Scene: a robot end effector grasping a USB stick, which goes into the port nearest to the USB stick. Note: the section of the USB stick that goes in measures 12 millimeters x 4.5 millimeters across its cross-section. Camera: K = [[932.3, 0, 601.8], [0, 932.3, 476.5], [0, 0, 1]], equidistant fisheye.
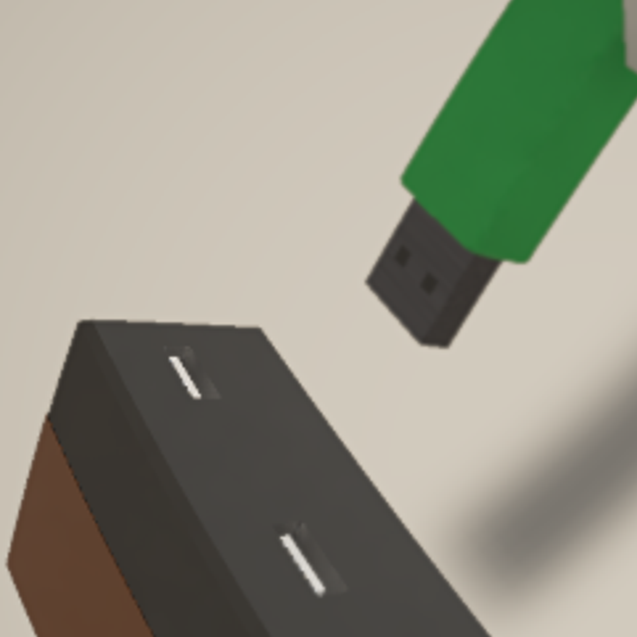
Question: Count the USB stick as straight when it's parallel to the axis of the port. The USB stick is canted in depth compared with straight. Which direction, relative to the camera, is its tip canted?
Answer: Toward the camera
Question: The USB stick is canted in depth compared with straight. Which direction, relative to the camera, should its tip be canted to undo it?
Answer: Away from the camera
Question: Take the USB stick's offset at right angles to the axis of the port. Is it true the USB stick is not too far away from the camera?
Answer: Yes
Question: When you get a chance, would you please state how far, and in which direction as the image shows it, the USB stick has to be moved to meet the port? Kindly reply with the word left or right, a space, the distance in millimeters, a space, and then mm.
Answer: right 4.5 mm
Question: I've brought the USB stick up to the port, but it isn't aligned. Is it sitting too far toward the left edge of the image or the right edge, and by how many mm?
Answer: The left edge, 4.5 mm
